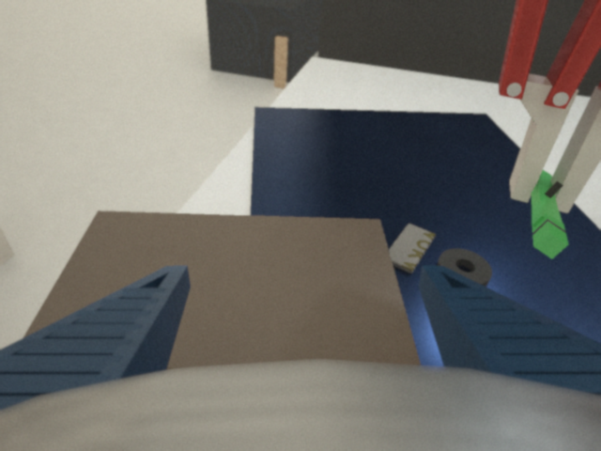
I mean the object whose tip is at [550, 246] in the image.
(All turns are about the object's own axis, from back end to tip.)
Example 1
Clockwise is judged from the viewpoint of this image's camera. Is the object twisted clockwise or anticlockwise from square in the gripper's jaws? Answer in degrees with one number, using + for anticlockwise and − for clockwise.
-20
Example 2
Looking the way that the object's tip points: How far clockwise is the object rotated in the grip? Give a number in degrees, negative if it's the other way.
-20
